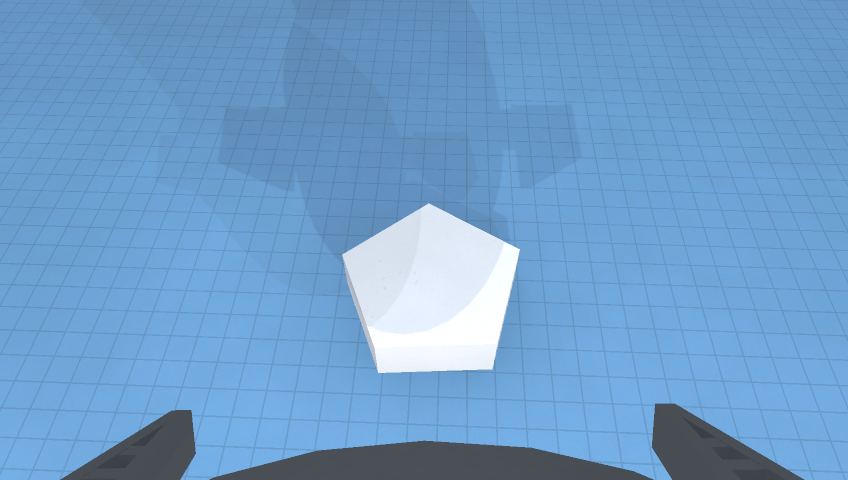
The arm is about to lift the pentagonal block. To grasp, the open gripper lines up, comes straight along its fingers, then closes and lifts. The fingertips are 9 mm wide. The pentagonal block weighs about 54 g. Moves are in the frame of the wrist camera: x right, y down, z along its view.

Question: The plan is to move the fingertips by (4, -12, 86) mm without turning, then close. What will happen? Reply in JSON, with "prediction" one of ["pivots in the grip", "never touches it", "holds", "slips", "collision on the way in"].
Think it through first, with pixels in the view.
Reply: Open fingertips: (303, 314) and (566, 311)
Their height above the table: 30 mm
Way in: clear.
Between the pads: nothing. They close 11 mm short of it.
Answer: {"prediction": "never touches it"}

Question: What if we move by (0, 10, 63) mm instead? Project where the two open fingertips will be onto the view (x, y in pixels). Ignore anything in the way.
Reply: (275, 397) and (572, 393)

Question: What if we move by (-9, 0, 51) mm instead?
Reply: (233, 372) and (552, 368)

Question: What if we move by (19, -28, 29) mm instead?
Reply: (320, 278) and (687, 273)

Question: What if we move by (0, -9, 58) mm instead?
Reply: (271, 336) and (576, 332)

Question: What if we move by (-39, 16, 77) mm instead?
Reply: (163, 405) and (438, 401)
